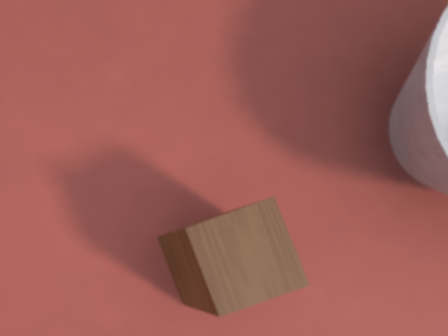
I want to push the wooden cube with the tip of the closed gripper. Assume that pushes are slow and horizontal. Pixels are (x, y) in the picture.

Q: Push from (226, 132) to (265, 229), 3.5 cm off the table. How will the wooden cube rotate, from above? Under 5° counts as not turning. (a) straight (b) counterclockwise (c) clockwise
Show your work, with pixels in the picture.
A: In the picture, it goes mostly down.
The center of mass is at (222, 257). Projected to the push's height, it's at (233, 257).
The push's line passes right of the center of mass.
Pushing down, right of the center of mass, turns it clockwise.
Answer: c
